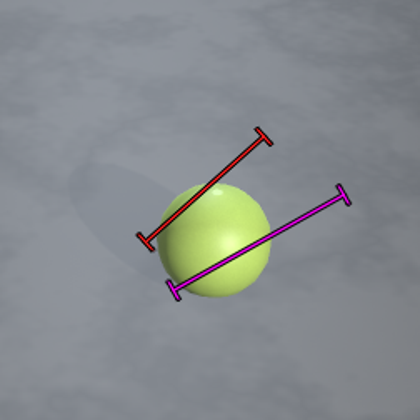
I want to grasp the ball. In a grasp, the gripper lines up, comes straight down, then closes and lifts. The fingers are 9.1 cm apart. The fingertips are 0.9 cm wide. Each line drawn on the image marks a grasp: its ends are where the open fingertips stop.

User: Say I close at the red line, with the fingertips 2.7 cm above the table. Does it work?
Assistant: No
